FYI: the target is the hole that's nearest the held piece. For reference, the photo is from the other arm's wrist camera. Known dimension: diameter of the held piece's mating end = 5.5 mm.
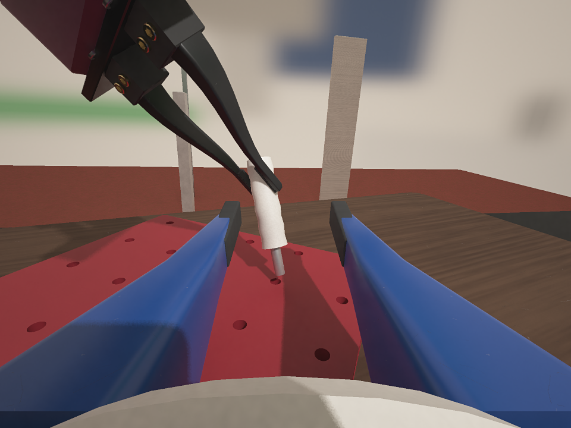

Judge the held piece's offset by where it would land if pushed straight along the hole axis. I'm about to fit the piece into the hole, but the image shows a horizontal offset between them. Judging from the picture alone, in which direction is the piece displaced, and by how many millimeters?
Right, 2 mm.

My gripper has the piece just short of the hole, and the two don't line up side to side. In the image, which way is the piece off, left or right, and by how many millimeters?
Right, 2 mm

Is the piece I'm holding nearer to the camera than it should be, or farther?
It's nearer than it should be.

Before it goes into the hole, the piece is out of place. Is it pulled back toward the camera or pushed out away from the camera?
Pulled back

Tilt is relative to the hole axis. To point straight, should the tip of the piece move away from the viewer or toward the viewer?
away

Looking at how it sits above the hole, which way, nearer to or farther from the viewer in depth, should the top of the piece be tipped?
Toward the viewer

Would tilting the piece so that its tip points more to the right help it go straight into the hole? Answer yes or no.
no
